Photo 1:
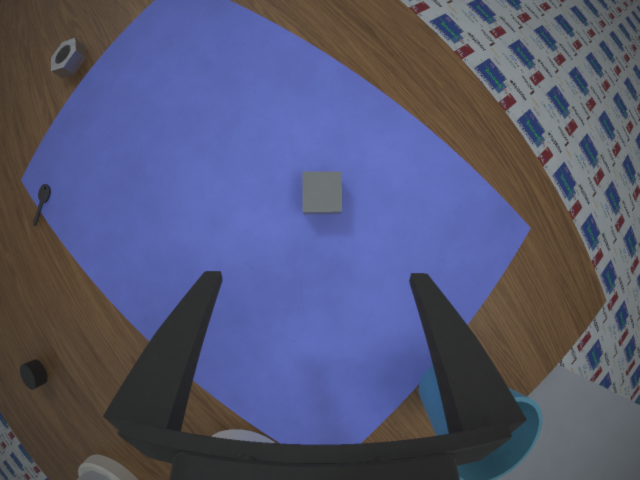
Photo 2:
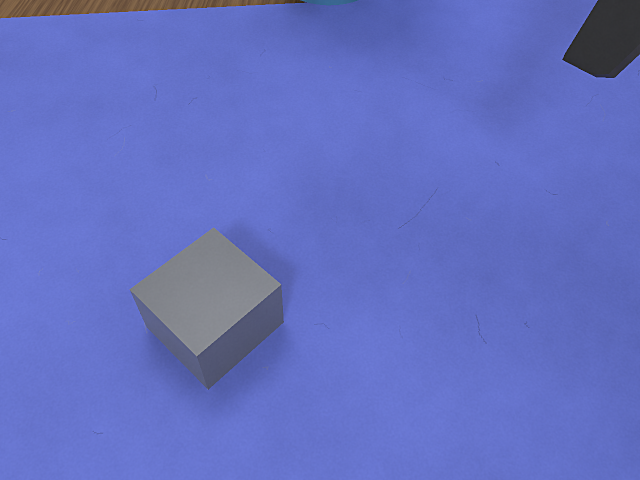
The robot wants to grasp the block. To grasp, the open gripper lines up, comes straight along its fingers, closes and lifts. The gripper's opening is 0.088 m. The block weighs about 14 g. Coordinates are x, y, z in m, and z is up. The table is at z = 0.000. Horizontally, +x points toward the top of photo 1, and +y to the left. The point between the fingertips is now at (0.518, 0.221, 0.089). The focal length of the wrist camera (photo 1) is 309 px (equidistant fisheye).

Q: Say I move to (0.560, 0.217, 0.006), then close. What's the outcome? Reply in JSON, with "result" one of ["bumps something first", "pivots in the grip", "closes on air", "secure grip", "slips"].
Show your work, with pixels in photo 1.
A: Open fingertips: (260, 206) and (380, 207)
Their height above the table: 0.006 m
Way in: clear.
The fingers overlap it by 0.013 m from their tips.
Width at the pads: 0.026 m
Once gripped, the pads press on it head-on.
Weight: about 14 g
Center of mass: (321, 193)
The pads can hold that.
Answer: {"result": "secure grip"}
